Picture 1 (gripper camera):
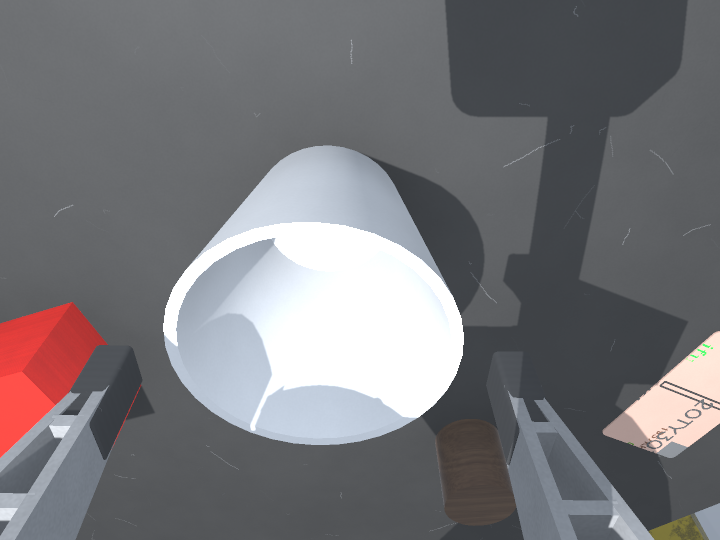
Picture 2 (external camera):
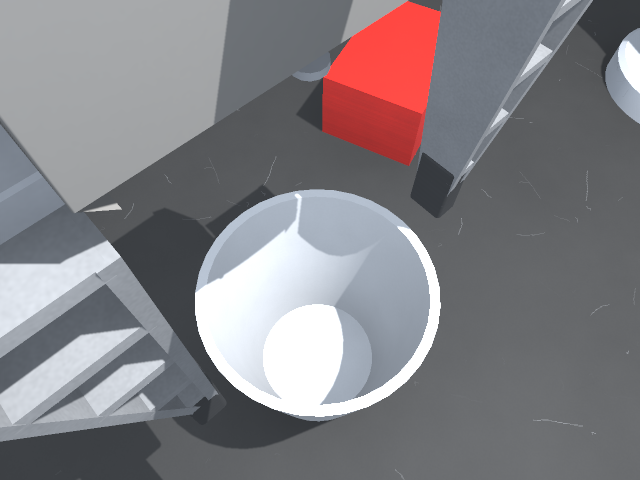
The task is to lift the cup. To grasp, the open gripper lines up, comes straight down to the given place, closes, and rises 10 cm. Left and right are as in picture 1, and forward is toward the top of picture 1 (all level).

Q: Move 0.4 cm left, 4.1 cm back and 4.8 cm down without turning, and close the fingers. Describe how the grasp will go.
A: It slips out as the fingers close.

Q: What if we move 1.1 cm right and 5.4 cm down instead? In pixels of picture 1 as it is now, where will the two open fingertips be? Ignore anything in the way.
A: (224, 251) and (489, 256)

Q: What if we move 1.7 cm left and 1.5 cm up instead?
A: (43, 409) and (429, 415)
